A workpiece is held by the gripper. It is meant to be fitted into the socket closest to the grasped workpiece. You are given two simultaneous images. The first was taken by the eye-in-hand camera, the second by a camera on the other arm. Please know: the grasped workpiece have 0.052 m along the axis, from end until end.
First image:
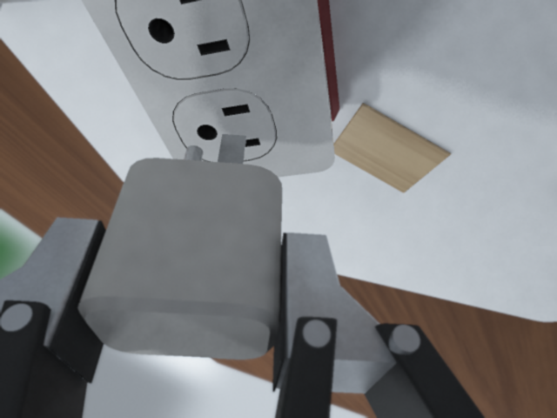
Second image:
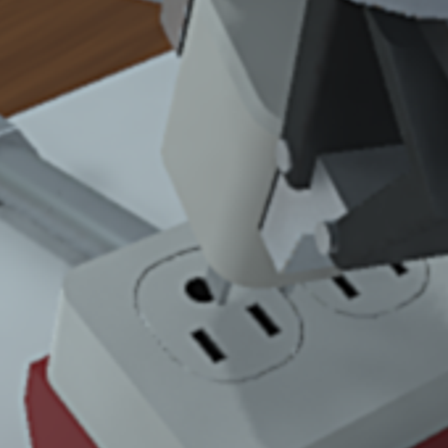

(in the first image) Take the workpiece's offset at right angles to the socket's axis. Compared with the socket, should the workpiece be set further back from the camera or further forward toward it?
Further back
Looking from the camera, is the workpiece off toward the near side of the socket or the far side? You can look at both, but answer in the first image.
Near side
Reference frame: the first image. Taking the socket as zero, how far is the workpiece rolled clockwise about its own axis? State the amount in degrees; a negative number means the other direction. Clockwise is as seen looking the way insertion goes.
16
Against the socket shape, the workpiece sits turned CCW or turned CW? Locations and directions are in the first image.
CW
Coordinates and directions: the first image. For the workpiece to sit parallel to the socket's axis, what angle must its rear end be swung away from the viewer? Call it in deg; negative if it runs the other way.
0
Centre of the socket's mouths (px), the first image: [225, 129]
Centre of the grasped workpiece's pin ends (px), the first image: [216, 152]
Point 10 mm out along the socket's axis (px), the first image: [221, 152]
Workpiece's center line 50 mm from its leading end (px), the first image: [184, 326]
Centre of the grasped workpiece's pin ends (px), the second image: [238, 265]
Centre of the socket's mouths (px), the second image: [219, 312]
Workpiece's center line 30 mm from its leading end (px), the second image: [274, 146]
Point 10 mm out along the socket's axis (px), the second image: [230, 277]
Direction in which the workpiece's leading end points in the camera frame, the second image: [-0.26, 0.54, 0.80]
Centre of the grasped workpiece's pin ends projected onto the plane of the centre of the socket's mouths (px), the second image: [225, 305]
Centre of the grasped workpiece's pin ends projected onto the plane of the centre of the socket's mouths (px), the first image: [221, 125]
